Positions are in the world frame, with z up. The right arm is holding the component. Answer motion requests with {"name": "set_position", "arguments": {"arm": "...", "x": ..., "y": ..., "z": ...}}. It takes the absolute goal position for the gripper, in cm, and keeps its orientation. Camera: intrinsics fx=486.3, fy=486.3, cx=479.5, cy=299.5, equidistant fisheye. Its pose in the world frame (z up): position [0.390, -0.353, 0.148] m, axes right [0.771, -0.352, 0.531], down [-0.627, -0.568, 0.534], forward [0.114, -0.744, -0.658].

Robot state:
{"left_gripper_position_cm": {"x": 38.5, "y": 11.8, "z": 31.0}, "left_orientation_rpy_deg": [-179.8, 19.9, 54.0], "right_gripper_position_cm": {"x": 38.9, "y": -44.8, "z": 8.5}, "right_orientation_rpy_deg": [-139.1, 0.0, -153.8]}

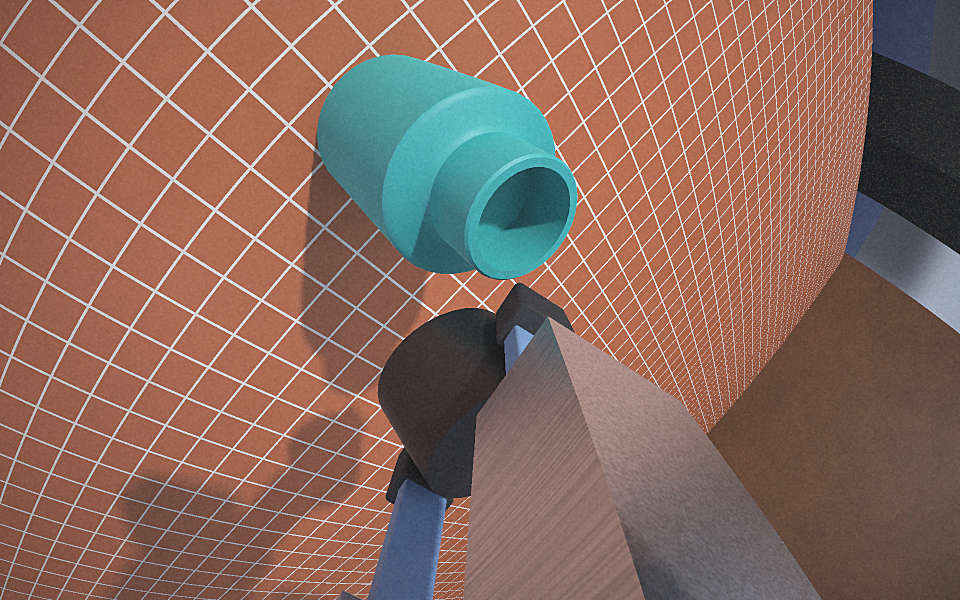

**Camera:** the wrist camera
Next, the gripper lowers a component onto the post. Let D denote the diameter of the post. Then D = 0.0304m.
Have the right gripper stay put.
{"name": "set_position", "arguments": {"arm": "right", "x": 38.9, "y": -44.8, "z": 8.5}}

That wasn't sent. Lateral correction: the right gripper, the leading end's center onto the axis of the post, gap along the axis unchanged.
{"name": "set_position", "arguments": {"arm": "right", "x": 42.3, "y": -42.8, "z": 8.5}}
